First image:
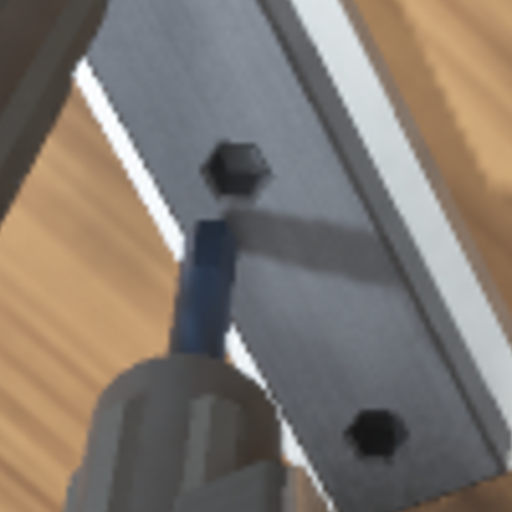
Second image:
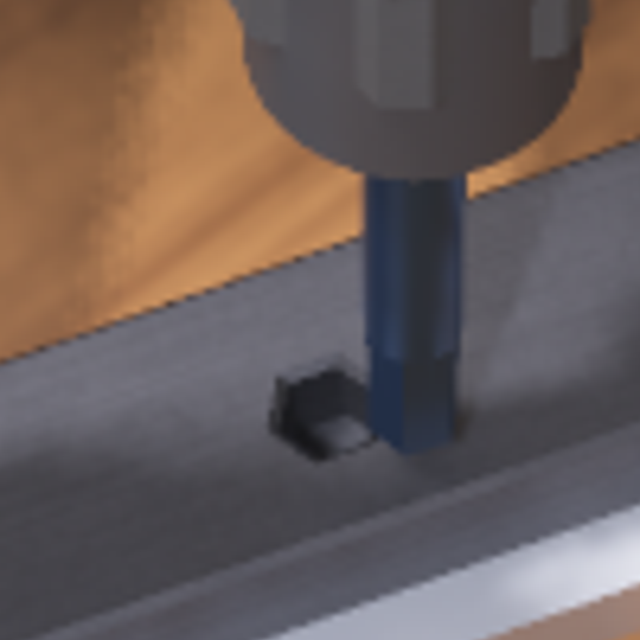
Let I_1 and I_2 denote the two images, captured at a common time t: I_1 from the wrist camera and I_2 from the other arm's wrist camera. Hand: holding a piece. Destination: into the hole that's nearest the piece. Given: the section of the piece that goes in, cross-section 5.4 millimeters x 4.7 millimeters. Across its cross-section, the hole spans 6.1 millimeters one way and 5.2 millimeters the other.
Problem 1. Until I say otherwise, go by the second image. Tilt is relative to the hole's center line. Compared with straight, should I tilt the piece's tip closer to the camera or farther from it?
Farther from the camera.
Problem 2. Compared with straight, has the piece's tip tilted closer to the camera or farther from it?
Closer to the camera.
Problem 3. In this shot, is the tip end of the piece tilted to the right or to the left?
It's tilted to the left.
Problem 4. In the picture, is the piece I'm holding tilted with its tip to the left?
Yes
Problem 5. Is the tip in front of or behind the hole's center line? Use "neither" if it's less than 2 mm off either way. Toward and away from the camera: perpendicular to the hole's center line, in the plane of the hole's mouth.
in front
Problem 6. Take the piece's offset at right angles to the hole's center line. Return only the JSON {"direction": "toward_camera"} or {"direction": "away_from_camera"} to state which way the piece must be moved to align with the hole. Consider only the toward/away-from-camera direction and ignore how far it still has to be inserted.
{"direction": "away_from_camera"}
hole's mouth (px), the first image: (236,173)
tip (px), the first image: (211,239)
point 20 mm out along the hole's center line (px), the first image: (206,260)
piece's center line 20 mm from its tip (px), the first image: (197,346)
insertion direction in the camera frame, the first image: [0.20, -0.56, 0.81]
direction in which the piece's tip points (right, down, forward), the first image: [0.11, -0.62, 0.78]
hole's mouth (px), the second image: (326,407)
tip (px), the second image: (413,419)
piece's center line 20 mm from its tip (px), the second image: (413,215)
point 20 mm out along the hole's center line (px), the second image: (289,230)
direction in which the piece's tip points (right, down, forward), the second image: [-0.07, 0.42, 0.90]
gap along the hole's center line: 3.4 mm
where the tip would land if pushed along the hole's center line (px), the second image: (418,447)
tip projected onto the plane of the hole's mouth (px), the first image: (216,225)
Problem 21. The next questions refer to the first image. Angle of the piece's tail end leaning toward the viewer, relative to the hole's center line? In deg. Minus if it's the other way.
-2
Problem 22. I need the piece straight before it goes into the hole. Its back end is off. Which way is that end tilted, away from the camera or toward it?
Away from the camera.
